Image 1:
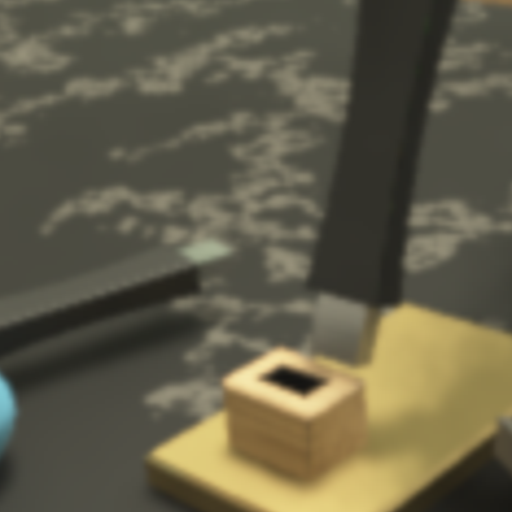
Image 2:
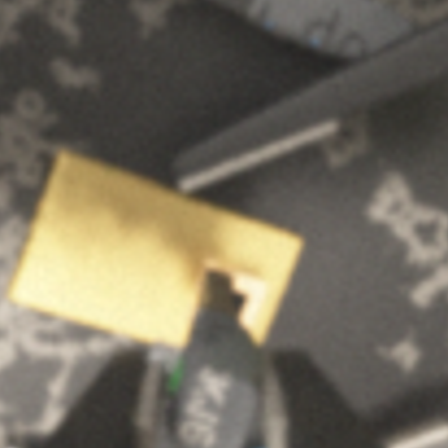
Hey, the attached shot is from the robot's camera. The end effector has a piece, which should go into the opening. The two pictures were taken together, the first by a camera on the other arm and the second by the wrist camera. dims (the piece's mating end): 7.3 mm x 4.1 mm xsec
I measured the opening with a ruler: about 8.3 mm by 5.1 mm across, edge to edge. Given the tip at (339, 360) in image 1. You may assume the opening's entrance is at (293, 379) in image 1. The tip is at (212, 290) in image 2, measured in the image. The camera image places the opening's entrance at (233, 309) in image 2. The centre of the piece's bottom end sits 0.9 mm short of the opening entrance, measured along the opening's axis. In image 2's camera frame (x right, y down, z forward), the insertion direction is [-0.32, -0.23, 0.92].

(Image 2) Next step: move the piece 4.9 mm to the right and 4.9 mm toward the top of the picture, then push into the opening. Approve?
Not yet. That move goes the wrong way. Tilt the piece's tail end 18 degrees to the right and 8 degrees toward the bottom of the picture, pivoting on its tip. Roll it 4 degrees clockwise, as seen from its tail end. Shift the piece 4.9 mm to the right and 4.9 mm toward the bottom of the picture. Then guide it straight in.
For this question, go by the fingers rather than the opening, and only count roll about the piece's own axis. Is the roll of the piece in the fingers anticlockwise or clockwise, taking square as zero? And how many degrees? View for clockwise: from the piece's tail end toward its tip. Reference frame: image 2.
Hard to tell from this view: probably between 41 degrees clockwise and 10 degrees clockwise. I'd look again from closer, or from another side.
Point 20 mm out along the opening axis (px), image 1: (283, 236)
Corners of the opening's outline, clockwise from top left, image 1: (255, 378), (282, 363), (330, 381), (304, 397)
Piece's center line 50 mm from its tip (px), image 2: (213, 347)
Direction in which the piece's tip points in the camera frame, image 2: [0.00, -0.11, 0.99]
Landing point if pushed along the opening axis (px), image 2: (211, 289)
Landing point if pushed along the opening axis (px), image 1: (340, 366)
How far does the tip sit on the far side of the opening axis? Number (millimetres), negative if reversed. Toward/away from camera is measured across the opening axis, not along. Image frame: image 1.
3.0
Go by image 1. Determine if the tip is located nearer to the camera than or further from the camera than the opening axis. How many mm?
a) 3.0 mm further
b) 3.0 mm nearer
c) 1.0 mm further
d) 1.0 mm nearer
a
